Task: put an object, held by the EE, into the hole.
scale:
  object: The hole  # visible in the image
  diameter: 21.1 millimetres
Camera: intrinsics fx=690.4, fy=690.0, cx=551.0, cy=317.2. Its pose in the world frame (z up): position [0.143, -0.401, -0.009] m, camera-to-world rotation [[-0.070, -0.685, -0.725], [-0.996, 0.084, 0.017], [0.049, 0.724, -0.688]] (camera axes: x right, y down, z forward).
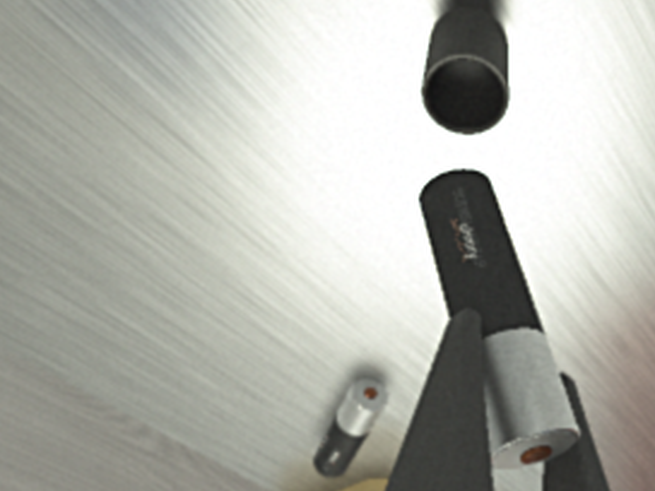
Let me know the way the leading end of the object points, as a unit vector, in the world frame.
[0.26, 0.23, -0.94]
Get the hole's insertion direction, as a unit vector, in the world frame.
[0.00, 0.00, -1.00]
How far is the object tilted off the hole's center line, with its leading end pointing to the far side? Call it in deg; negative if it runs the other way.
-12
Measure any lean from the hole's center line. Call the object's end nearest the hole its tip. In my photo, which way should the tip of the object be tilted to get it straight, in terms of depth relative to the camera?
Away from the camera
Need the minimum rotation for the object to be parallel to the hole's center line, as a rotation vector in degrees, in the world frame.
[-14, 15, 0]
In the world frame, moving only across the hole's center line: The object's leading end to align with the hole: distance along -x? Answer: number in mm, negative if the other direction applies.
1
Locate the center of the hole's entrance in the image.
(465, 97)
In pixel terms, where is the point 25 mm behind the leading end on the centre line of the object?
(482, 280)
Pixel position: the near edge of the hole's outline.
(468, 61)
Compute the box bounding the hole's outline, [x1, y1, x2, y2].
[427, 61, 503, 130]
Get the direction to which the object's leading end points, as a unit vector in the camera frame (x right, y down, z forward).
[-0.30, -0.84, 0.46]
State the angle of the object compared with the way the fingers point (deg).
20
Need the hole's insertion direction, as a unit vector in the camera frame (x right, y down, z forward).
[-0.05, -0.72, 0.69]
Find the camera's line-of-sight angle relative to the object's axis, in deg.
51
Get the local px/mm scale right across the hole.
3.6
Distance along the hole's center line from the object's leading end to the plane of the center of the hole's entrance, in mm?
45 mm
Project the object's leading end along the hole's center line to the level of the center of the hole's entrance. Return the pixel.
(463, 95)
